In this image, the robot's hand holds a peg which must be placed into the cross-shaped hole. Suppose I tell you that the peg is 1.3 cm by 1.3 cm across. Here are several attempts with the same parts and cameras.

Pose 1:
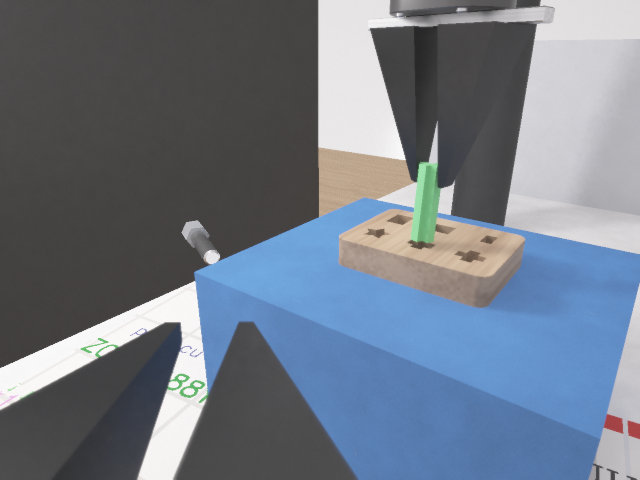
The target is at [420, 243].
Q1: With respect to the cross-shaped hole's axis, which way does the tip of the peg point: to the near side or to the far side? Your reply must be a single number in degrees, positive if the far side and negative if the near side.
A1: -4
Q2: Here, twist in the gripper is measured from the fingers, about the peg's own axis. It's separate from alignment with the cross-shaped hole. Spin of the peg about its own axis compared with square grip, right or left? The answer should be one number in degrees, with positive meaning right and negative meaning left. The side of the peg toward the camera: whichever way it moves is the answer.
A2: -9
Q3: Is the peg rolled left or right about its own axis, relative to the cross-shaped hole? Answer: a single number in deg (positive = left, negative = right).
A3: 20
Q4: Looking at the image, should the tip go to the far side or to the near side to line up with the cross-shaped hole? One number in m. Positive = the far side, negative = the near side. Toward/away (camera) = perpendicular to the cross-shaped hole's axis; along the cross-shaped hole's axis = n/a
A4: 0.0019
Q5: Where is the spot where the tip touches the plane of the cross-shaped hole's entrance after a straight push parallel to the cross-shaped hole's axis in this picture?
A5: [421, 245]
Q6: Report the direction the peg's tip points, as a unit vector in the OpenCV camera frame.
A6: [-0.05, 0.95, 0.31]

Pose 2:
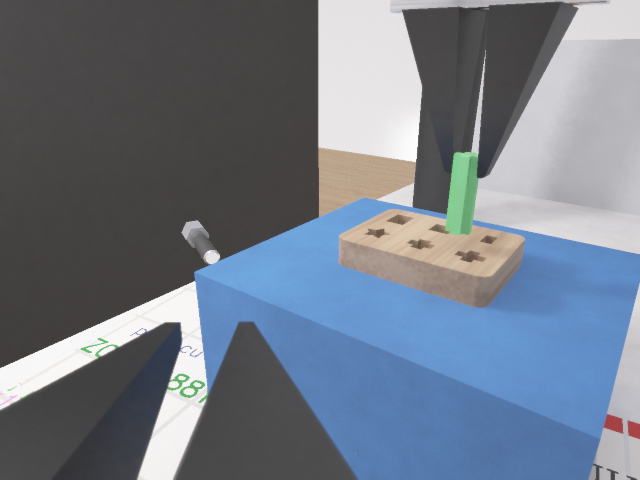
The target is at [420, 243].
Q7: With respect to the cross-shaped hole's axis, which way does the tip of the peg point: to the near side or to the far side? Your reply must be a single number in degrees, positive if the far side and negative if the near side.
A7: 0
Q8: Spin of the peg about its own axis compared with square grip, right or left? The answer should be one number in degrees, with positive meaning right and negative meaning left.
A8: 6
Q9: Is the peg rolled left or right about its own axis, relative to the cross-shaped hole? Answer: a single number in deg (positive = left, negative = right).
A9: -6
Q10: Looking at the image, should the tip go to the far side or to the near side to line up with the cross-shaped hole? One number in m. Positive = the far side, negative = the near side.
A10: 0.0031
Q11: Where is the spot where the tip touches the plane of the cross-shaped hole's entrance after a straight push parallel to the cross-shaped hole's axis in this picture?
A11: [456, 249]
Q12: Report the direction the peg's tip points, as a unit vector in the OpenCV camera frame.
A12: [-0.01, 0.93, 0.38]

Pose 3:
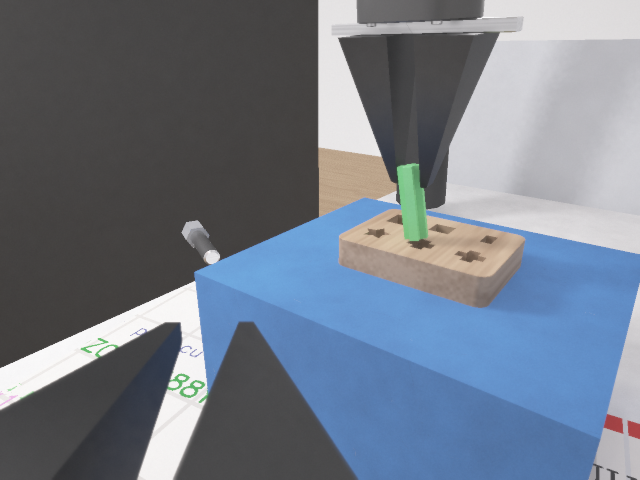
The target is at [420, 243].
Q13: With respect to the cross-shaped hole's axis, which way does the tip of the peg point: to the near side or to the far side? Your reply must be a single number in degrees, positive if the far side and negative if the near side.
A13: -4
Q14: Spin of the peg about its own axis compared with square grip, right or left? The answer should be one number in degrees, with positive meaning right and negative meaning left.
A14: 15
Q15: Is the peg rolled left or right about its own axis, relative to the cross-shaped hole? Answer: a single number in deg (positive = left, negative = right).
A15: -15
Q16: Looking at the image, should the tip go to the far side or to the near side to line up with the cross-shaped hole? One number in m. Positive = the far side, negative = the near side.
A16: -0.0055
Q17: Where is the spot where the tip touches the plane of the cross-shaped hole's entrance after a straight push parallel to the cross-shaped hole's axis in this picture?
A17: [416, 239]
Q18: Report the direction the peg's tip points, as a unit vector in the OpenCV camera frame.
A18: [0.15, 0.95, 0.27]

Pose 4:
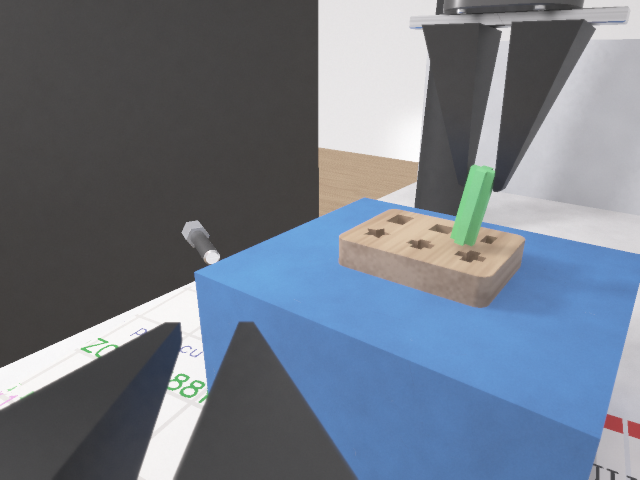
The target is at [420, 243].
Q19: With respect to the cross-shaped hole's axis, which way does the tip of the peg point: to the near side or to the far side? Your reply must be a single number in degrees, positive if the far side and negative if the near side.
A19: 3
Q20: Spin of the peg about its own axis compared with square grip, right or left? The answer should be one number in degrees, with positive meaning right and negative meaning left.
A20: 0
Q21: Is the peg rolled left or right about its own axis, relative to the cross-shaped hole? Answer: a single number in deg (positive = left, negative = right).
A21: -1
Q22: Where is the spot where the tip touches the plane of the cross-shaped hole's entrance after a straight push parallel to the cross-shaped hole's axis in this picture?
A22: [461, 247]
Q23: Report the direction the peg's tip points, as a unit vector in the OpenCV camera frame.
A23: [-0.13, 0.88, 0.46]

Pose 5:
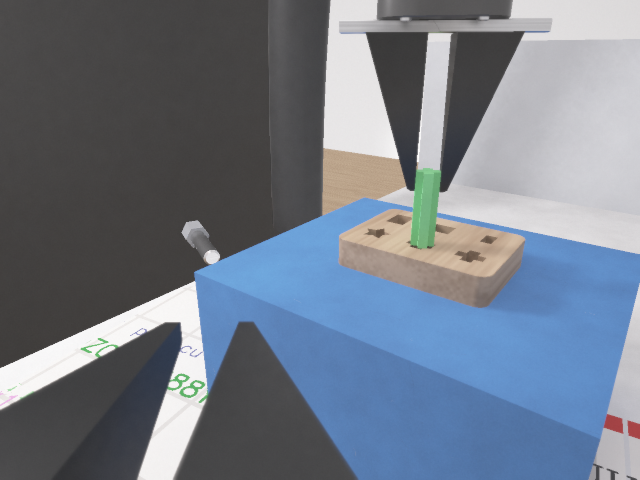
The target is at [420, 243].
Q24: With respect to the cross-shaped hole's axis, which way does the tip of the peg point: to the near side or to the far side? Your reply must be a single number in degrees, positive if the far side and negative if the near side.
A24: 0
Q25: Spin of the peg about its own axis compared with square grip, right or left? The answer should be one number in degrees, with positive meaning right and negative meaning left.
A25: 0
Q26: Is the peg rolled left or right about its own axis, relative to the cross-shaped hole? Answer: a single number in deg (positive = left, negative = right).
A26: -27
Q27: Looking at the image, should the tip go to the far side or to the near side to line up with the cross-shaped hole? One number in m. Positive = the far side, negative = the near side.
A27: 0.0020
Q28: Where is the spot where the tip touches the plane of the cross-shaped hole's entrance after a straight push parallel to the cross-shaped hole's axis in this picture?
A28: [421, 245]
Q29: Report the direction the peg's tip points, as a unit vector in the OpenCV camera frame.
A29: [0.00, 0.93, 0.38]

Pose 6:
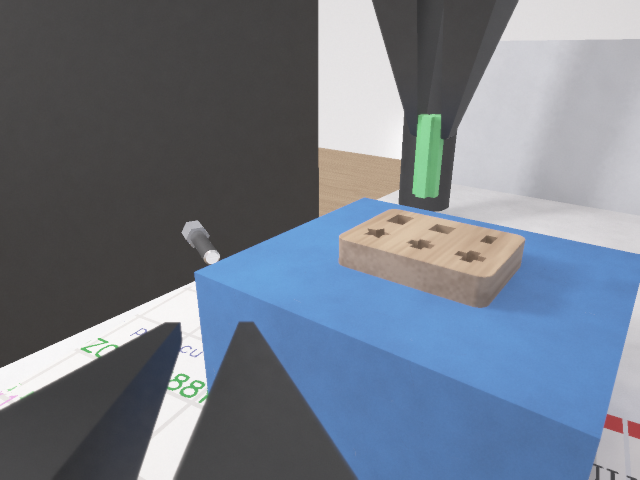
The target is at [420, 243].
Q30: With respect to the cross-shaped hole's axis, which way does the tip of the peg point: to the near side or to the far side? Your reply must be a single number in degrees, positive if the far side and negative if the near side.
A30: 0
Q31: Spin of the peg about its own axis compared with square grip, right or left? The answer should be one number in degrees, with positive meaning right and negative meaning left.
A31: 0
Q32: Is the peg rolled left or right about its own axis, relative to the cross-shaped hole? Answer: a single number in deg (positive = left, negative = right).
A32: 0
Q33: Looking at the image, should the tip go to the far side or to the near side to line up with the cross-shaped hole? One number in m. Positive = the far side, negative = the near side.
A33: 0.0000
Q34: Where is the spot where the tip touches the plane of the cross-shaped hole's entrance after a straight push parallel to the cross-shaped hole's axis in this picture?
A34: [420, 243]
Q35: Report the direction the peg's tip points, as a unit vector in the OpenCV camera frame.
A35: [0.00, 0.93, 0.38]

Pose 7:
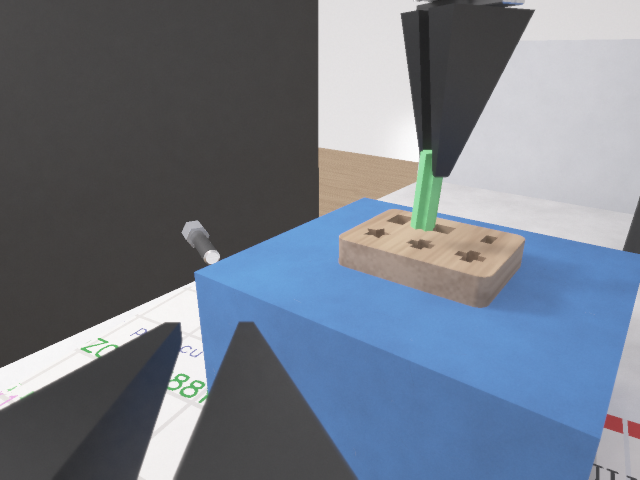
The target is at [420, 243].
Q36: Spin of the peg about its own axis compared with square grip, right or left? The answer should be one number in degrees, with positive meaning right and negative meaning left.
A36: 12
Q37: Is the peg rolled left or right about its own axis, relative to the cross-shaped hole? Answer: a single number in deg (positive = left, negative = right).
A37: 32
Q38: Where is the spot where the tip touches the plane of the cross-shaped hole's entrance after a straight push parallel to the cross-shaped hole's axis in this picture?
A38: [421, 243]
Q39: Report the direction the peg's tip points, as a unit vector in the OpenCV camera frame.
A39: [-0.06, 0.92, 0.38]

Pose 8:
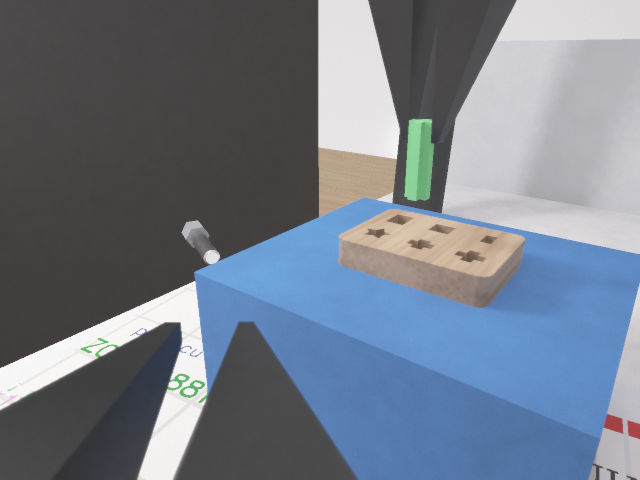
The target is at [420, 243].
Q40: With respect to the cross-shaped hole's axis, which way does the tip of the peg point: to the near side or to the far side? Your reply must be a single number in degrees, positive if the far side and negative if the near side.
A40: 1
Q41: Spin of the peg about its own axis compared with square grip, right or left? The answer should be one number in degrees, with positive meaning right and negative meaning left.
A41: 0
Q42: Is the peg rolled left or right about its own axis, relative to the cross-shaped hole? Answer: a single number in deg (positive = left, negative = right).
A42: 0
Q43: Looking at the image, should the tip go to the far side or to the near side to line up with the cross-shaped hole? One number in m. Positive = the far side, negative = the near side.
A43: -0.0049
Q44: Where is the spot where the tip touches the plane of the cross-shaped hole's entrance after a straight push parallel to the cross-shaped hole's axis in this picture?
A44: [413, 240]
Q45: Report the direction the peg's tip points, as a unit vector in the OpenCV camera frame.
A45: [0.01, 0.92, 0.39]
